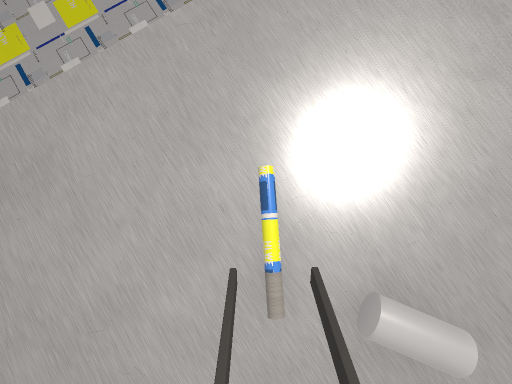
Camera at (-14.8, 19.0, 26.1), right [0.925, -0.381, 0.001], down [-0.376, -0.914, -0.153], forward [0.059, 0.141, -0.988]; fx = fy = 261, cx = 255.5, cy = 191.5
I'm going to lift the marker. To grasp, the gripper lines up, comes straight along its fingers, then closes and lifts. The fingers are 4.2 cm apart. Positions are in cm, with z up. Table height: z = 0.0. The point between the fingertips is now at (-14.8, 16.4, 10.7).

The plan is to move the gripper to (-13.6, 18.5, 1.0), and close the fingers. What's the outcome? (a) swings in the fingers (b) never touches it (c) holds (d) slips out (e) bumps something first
c

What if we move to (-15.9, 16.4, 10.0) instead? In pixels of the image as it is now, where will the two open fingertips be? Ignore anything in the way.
(219, 282) and (289, 281)

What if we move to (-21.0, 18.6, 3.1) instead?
(166, 265) and (215, 264)

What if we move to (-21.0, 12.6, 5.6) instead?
(182, 348) and (239, 347)

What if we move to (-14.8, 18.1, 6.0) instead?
(232, 243) and (288, 242)

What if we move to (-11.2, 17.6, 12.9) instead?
(291, 232) and (374, 231)

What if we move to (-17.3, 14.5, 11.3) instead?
(205, 329) and (284, 328)

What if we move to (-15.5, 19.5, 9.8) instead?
(207, 230) and (275, 229)

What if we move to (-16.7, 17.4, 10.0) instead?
(200, 271) and (271, 270)
